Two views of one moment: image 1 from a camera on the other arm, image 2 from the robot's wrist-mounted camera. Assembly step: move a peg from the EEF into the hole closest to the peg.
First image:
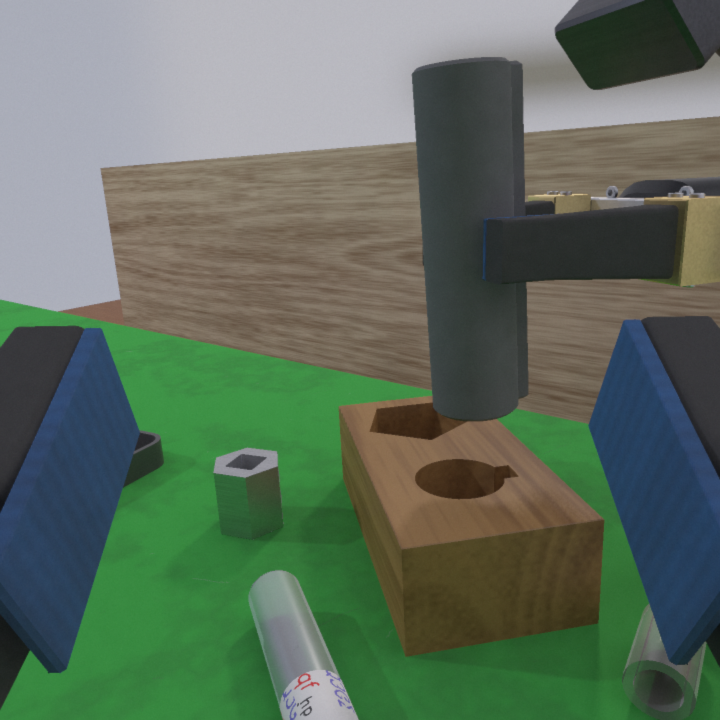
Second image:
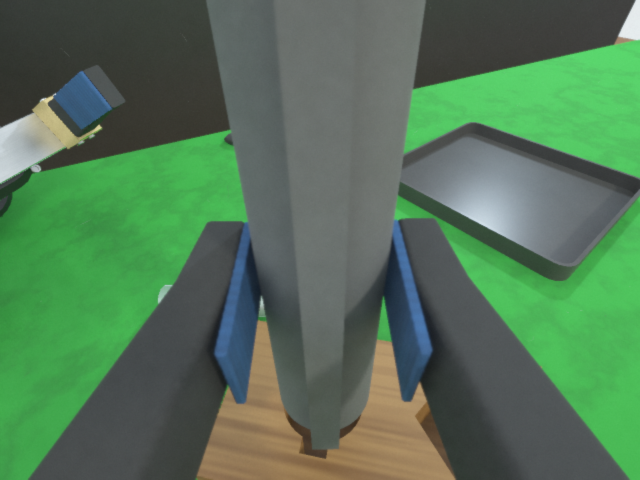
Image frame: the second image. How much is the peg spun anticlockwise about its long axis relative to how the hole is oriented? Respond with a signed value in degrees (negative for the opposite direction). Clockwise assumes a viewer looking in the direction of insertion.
12
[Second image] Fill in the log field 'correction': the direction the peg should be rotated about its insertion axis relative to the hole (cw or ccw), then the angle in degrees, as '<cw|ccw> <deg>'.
cw 12
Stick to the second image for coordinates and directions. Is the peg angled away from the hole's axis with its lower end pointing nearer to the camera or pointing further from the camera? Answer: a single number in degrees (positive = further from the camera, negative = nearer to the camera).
-3
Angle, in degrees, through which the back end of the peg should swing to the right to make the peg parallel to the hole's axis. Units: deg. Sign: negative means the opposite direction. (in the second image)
0
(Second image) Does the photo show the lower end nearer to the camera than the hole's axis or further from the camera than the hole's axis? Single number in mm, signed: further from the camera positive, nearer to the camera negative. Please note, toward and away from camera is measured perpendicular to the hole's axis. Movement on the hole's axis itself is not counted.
-6.9
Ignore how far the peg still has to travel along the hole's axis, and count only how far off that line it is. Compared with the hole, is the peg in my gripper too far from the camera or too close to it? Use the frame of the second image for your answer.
It's too close to the camera.
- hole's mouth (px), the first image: (459,477)
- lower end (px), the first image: (475,406)
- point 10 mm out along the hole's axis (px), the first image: (458,451)
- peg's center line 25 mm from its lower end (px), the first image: (472,336)
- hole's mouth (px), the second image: (323,398)
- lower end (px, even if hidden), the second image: (324,386)
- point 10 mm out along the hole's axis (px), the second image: (322,386)
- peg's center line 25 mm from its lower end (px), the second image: (323,340)
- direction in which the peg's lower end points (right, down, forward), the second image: [0.02, 0.77, 0.64]
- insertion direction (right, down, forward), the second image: [0.02, 0.74, 0.67]
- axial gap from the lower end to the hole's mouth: 25.1 mm
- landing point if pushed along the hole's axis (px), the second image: (325,417)
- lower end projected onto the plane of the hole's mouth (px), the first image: (475,473)
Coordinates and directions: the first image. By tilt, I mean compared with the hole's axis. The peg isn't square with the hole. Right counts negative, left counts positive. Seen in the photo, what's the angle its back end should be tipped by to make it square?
-2°
